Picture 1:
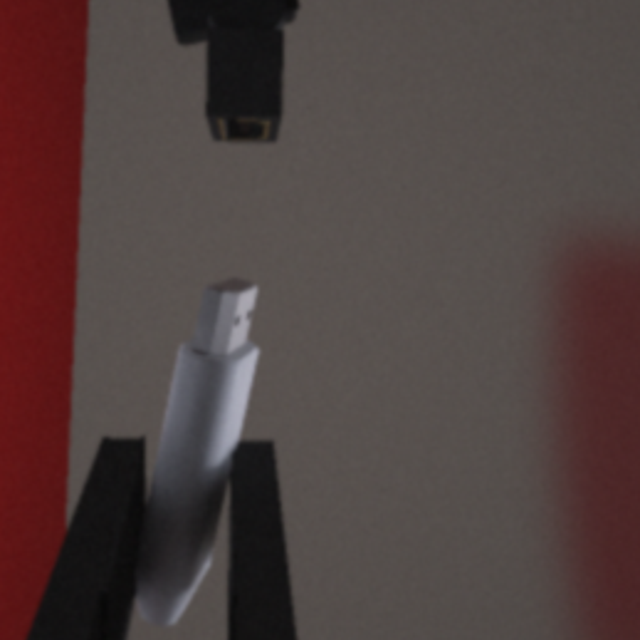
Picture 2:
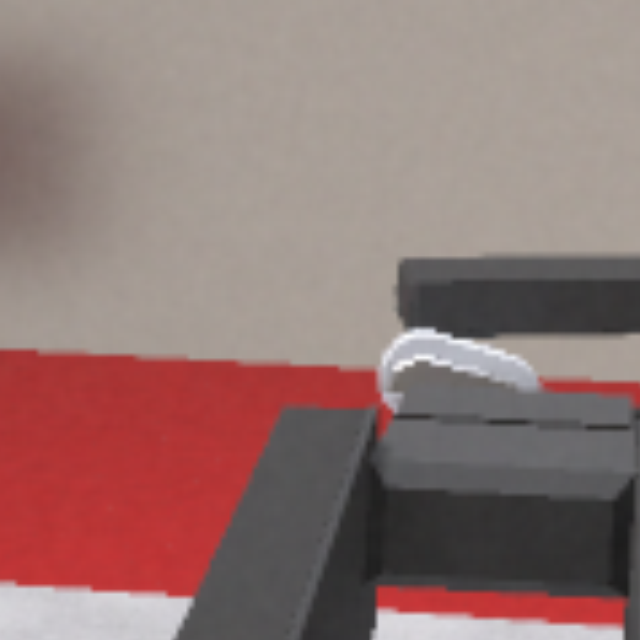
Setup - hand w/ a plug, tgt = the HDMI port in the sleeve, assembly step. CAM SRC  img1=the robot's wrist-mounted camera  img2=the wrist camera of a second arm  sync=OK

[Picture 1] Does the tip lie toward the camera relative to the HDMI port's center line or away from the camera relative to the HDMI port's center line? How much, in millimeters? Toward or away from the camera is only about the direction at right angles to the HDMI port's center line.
Away, 6.6 mm
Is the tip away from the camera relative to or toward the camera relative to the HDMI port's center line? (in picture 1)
Away
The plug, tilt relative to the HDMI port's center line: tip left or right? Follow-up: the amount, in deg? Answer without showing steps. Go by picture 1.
Right, 10.8°
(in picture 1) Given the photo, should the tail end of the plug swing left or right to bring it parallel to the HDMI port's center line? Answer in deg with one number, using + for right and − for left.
10.8
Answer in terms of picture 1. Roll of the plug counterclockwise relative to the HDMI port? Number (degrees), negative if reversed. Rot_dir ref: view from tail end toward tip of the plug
13.9
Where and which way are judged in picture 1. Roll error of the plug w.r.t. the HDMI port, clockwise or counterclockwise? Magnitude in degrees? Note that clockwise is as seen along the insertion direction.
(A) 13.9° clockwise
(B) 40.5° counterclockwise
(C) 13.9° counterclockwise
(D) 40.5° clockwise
C
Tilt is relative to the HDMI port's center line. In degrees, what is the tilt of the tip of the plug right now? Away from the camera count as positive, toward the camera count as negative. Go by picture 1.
-6.6°
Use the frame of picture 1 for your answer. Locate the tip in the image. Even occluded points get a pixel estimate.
(234, 284)
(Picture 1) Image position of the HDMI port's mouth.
(244, 130)
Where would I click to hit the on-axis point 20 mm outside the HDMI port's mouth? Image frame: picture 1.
(240, 284)
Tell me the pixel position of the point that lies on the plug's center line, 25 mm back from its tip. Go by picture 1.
(199, 449)
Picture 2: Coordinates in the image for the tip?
(462, 391)
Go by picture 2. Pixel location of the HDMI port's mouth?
(518, 442)
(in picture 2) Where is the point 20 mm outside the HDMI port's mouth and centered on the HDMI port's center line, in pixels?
(530, 387)
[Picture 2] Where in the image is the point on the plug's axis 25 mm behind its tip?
(457, 381)
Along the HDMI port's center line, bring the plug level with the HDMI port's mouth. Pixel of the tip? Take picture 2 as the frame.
(439, 448)
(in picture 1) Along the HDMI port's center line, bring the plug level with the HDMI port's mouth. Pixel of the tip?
(238, 139)
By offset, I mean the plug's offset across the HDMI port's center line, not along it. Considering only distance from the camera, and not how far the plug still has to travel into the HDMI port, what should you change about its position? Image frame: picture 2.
Move it closer to the camera
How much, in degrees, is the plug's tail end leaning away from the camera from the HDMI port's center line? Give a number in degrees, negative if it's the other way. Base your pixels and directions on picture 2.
12.2
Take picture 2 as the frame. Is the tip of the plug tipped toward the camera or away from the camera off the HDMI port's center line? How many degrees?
Toward, 12.2°
